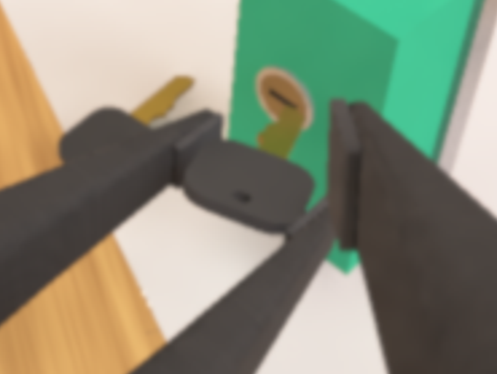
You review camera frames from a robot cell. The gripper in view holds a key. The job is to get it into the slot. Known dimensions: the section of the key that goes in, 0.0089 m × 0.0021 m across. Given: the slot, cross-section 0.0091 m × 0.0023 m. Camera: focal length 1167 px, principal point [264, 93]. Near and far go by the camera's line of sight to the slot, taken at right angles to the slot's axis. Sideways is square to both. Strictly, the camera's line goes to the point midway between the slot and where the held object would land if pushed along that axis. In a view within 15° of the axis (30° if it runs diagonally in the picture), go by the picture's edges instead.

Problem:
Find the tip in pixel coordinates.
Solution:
[290, 110]
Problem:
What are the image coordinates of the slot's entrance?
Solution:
[283, 100]
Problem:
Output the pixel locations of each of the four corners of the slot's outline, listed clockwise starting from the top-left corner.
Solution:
[269, 87], [297, 106], [296, 112], [268, 93]
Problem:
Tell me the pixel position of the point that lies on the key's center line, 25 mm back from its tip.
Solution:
[265, 157]
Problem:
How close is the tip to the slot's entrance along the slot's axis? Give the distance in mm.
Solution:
2.6 mm
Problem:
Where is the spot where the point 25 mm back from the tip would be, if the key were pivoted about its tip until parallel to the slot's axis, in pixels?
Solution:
[220, 166]
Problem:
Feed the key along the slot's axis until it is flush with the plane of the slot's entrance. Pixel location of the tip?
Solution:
[297, 105]
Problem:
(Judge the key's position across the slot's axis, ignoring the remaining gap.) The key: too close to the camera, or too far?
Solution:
Too close
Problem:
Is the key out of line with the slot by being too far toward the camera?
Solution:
Yes
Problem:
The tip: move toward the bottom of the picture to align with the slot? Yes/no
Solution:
no
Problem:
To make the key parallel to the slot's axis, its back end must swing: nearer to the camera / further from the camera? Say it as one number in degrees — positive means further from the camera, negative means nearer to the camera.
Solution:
29
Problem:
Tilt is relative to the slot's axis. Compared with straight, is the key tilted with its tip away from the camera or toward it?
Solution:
It's tilted with its tip away from the camera.
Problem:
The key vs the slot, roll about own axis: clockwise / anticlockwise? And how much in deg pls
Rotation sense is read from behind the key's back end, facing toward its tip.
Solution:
Hard to tell from this view: probably between 22 degrees clockwise and 9 degrees anticlockwise. I'd look again from closer, or from another side.
